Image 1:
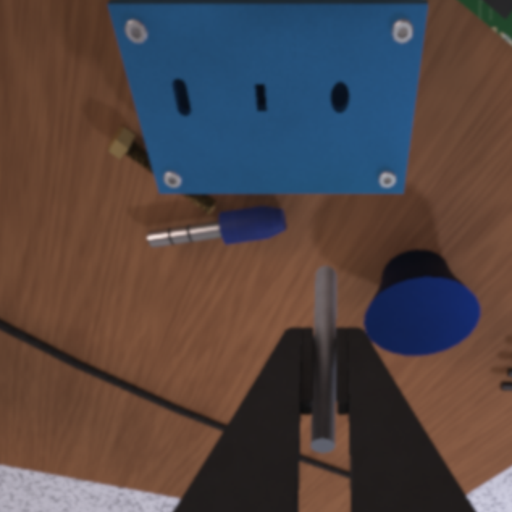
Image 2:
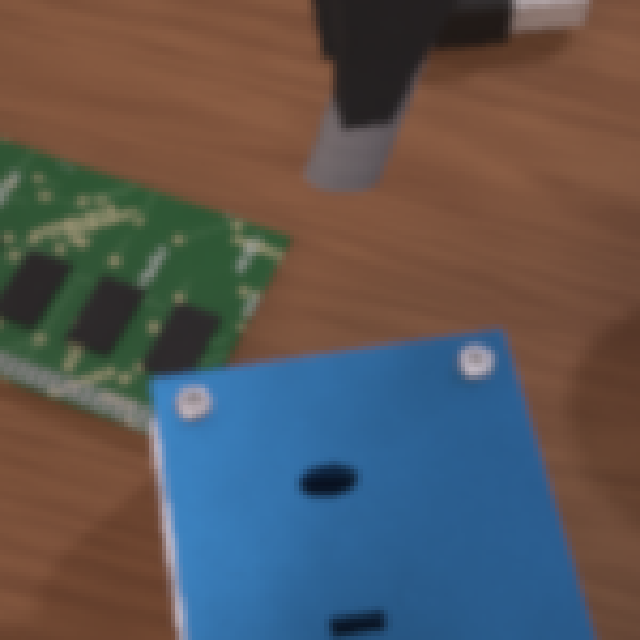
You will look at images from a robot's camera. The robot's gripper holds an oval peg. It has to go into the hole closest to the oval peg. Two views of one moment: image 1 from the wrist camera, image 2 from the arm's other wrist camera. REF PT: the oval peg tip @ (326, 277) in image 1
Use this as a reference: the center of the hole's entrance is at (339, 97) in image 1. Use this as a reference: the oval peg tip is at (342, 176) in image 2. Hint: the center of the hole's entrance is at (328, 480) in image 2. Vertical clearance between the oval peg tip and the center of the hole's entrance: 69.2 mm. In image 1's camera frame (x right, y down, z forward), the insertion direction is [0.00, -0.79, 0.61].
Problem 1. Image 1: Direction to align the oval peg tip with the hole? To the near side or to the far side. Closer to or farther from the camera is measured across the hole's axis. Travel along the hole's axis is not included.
far side
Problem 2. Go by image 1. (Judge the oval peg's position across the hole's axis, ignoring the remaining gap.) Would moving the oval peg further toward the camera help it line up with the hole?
No
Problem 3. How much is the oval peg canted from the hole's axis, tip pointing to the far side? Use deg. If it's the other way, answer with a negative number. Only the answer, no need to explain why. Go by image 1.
-12
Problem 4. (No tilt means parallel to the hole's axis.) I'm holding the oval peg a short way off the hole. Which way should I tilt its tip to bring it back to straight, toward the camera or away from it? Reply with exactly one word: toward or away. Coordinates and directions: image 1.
away
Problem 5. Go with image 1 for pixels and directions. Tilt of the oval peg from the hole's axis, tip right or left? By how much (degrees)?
1° right
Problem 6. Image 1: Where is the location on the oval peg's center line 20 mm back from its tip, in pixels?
(324, 373)
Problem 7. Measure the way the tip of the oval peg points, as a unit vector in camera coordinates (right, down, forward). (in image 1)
[0.02, -0.90, 0.43]
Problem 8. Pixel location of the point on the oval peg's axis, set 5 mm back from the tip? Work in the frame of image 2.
(354, 141)
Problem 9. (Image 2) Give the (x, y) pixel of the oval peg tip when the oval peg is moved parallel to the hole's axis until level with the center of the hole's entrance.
(329, 506)
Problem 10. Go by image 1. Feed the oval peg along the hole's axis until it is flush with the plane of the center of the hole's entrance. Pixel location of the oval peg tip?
(325, 95)
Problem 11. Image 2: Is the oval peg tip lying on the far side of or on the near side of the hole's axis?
near side
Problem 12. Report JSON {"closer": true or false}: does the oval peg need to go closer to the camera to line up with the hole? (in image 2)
{"closer": false}
